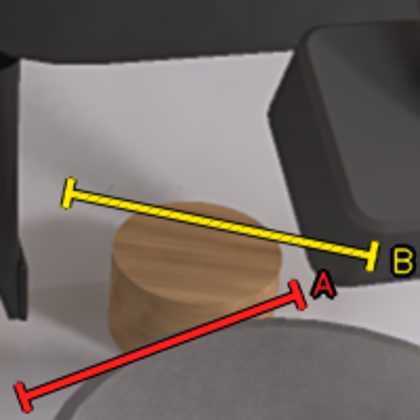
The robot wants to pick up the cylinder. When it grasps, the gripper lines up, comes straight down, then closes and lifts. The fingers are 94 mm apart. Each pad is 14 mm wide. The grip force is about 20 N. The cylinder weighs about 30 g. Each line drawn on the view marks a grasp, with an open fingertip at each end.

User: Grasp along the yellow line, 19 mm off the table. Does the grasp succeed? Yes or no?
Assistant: No
